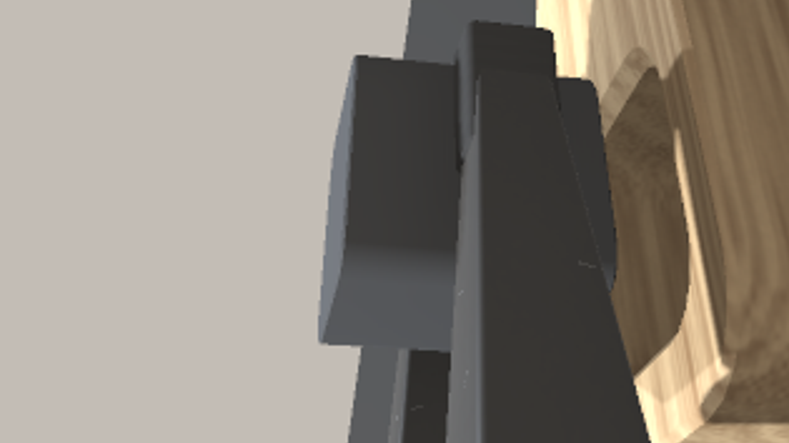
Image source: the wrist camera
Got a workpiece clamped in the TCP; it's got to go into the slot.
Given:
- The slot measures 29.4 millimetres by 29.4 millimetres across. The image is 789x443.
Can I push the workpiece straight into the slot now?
Yes. It's lined up and straight, so slide it straight in.
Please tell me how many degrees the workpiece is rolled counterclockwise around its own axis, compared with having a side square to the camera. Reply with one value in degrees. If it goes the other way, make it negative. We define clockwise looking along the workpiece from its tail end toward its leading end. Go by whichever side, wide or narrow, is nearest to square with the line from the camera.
27
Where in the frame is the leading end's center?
(573, 217)
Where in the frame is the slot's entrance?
(619, 221)
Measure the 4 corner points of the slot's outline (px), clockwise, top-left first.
(645, 41), (691, 298), (595, 398), (571, 168)
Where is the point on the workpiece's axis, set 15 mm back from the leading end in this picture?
(443, 206)
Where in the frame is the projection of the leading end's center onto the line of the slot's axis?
(573, 217)
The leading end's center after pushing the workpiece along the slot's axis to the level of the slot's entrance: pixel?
(619, 221)
